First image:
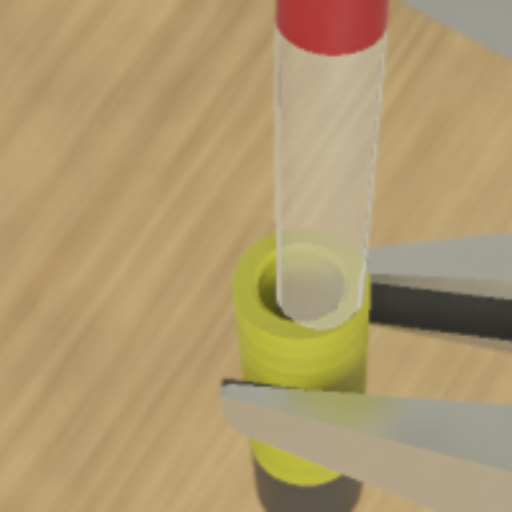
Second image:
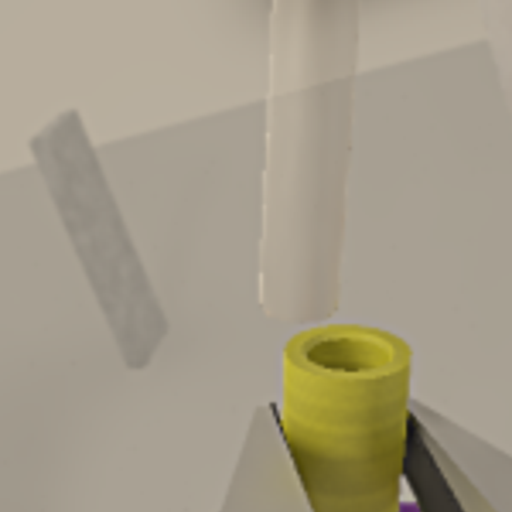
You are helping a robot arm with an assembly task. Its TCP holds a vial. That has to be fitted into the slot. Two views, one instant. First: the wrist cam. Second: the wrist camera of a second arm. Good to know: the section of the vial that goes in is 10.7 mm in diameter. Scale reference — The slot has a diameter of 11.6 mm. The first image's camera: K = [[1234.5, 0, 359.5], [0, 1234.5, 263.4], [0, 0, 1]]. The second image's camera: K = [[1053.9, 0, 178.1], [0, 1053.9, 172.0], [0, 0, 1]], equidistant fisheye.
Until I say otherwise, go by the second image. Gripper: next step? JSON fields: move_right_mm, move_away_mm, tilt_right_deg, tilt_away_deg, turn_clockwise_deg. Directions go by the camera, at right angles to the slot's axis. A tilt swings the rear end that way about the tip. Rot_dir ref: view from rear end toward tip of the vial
{"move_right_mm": 7.1, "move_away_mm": 5.8, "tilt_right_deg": -2, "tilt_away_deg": 1, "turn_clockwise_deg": 0}
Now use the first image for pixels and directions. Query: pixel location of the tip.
(319, 296)
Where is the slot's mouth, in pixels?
(301, 282)
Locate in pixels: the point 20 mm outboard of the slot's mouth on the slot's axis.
(297, 182)
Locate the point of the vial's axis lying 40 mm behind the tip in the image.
(330, 47)
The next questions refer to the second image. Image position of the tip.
(298, 307)
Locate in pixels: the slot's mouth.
(348, 350)
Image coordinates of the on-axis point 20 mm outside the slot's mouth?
(353, 216)
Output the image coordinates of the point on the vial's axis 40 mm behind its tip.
(315, 9)
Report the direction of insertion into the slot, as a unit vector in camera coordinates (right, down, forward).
[0.02, 0.96, 0.27]
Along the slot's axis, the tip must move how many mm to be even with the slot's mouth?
9 mm
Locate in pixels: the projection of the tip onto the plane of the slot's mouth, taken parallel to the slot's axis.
(296, 367)
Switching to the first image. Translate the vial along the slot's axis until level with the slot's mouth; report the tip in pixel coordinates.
(320, 337)
